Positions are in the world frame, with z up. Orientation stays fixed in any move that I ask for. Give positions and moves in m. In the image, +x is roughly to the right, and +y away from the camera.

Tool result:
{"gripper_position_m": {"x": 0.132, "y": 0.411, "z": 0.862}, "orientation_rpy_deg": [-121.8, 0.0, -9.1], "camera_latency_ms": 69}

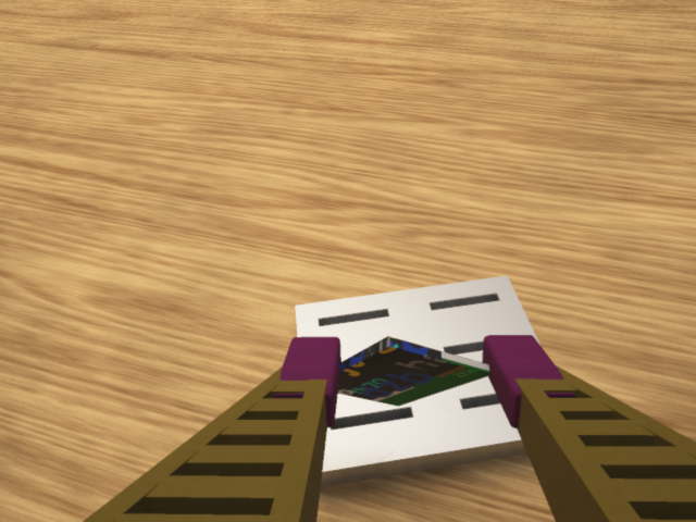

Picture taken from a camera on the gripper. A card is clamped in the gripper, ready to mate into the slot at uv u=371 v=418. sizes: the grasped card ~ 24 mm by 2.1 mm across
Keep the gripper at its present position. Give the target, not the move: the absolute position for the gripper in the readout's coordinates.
{"x": 0.132, "y": 0.411, "z": 0.862}
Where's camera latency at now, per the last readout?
69 ms
